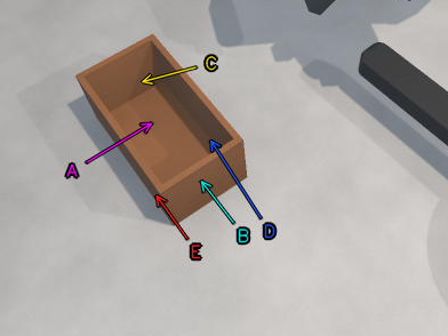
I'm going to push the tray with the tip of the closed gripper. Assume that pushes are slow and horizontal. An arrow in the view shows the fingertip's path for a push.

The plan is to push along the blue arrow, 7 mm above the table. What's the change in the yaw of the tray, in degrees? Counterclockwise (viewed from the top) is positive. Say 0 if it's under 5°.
19
